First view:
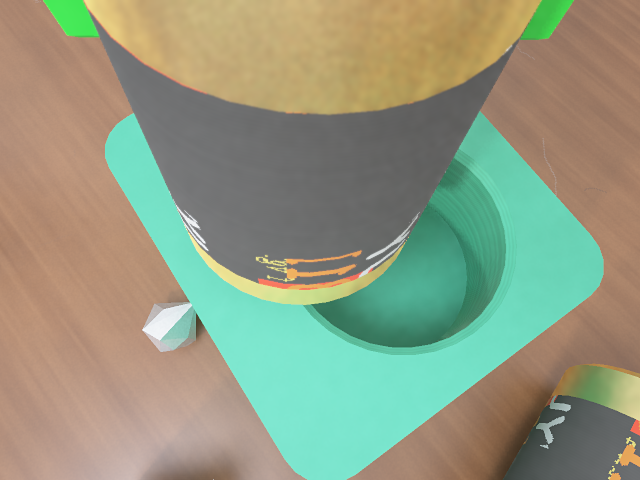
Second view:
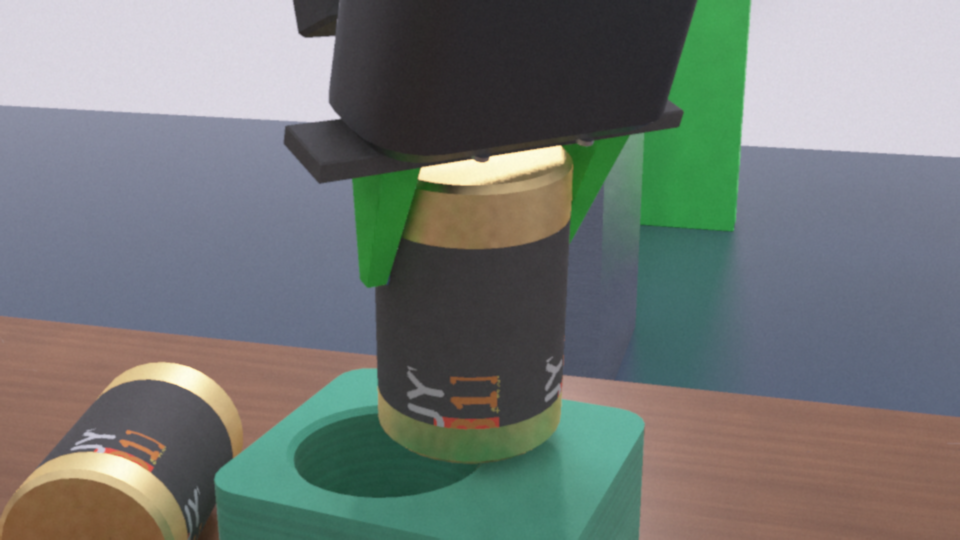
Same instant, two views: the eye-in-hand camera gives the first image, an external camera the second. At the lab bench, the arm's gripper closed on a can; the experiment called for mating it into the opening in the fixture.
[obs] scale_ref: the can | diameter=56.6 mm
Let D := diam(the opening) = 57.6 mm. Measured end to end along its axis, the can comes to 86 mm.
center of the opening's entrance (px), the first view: [397, 233]
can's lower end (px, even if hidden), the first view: [299, 197]
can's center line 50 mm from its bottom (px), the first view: [307, 43]
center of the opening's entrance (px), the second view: [388, 447]
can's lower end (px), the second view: [469, 416]
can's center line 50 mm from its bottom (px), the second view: [471, 269]
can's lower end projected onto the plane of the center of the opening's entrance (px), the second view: [469, 435]
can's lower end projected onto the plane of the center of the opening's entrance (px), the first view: [300, 207]

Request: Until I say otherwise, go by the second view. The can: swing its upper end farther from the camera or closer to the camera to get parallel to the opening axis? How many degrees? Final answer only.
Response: farther, 6°

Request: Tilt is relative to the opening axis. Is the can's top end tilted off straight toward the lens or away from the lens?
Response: Toward the lens, 6 degrees.

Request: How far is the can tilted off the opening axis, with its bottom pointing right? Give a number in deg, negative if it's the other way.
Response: -1

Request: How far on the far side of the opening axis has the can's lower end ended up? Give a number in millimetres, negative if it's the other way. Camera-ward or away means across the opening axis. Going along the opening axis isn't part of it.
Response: 7

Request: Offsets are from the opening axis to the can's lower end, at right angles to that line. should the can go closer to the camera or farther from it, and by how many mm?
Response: closer to the camera, 7 mm

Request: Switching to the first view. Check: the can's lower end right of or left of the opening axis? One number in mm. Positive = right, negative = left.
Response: -26

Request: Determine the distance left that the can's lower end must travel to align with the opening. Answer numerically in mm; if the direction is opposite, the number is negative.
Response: -26

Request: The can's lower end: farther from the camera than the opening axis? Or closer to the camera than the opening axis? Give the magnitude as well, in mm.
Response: farther, 2 mm

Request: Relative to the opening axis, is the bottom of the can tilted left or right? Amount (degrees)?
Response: left, 1°
